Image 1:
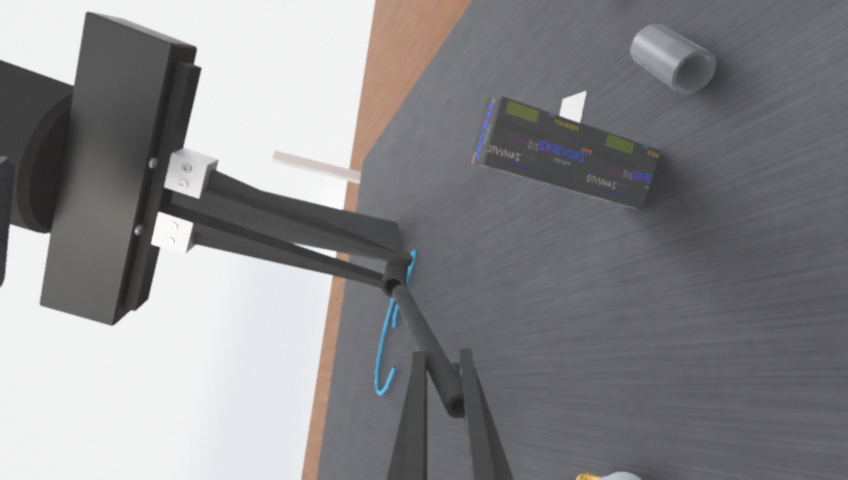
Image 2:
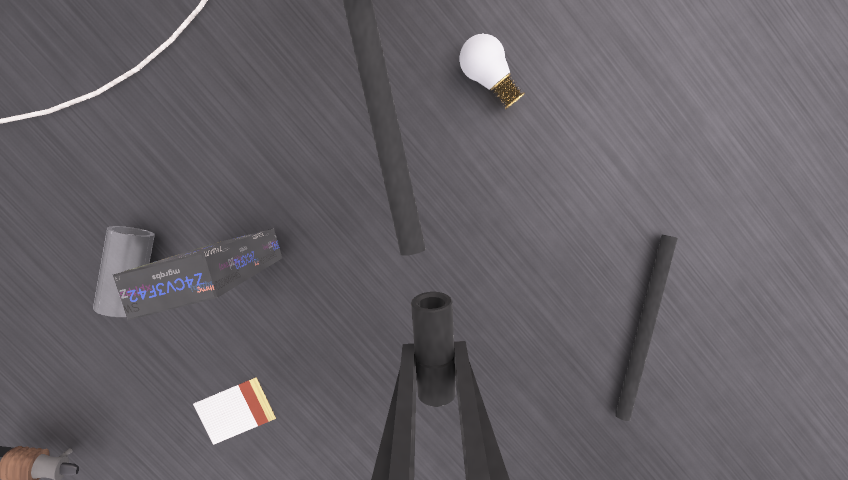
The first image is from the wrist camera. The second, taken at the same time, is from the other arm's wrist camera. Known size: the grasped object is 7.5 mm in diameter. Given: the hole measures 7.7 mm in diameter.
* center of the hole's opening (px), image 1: (393, 286)
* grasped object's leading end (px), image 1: (400, 292)
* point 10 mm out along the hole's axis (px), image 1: (392, 294)
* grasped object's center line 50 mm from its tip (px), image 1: (423, 336)
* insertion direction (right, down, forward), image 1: [0.01, -0.30, 0.95]
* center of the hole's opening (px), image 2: (431, 300)
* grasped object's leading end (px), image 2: (413, 251)
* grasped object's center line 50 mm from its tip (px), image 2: (373, 73)
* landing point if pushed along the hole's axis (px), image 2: (416, 297)
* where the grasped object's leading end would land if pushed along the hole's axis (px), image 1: (402, 280)
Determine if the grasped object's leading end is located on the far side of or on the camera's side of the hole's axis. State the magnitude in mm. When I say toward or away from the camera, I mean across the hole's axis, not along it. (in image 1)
camera's side, 3.9 mm
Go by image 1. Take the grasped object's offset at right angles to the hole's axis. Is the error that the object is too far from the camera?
No
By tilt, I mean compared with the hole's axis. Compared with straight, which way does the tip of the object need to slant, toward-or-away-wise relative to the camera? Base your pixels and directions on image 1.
Toward the camera
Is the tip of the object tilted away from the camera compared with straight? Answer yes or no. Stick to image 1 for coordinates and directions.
yes
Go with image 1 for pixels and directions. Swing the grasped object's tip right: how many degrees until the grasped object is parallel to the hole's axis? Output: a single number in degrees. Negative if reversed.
+12
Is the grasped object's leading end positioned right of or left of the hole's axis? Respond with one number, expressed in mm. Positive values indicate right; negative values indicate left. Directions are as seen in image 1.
+3.5
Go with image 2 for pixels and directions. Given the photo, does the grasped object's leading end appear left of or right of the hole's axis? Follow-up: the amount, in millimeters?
left, 4.5 mm
